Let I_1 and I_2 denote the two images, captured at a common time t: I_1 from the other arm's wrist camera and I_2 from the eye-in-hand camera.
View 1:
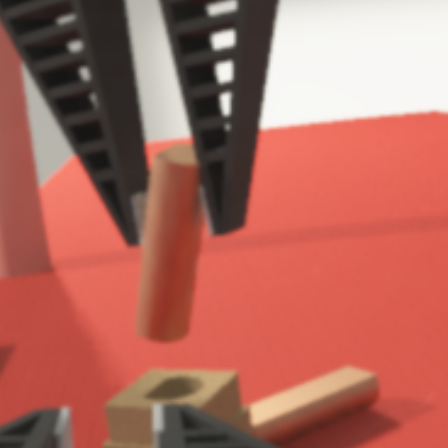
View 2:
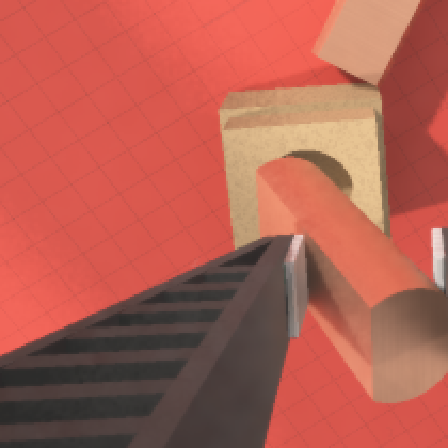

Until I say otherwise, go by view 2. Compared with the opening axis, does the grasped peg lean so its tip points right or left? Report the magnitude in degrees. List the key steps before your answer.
Tip at [284, 201]
50 mm back along its center line: [384, 320]
If it were straight, that would be at [268, 300]
The difference has a component of 117.8 px right
At about 6.85 px/mm, that's 117.8 / 6.85 = 17.2 mm
Its back end leans asin(17.2 / 50) = 20° that way, so its tip points left
Answer: left, 20 deg

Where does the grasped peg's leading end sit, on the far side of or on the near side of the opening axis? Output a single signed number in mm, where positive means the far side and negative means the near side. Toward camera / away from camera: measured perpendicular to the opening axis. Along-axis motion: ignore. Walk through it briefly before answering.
View 2: tip at [284, 201], opening at [306, 196]
View 1: tip at [160, 327], opening at [172, 388]
Let g be the gap along the axis, d the offset away from view 2's camera, and s the offset to the right in view 2
s ≈ -4.3 mm
In view 2 it looks 1.4 mm out along the axis: 0.28 g + 0.96 d + 0.04 s = 1.4
In view 1 it looks 19.4 mm out along the axis: 0.94 g - 0.26 d - 0.22 s = 19.4
Solving: g = 18.6 mm, d = -3.8 mm
Answer: -3.8

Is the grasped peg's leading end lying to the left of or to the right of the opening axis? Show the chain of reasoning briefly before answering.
Tip at [284, 201], opening at [306, 196]
Gap along the axis ≈ 18.6 mm
Pushed straight in, it lands at [288, 176]
Its miss has a component of 20.2 px left
Scale that way ≈ 4.74 px/mm
Offset = 20.2 / 4.74 = 4.3 mm
Answer: left

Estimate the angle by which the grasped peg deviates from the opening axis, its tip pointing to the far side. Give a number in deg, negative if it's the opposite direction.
-4
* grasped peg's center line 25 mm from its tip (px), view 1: [168, 256]
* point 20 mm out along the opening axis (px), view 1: [163, 327]
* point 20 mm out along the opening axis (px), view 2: [304, 224]
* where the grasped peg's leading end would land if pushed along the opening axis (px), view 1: [169, 382]
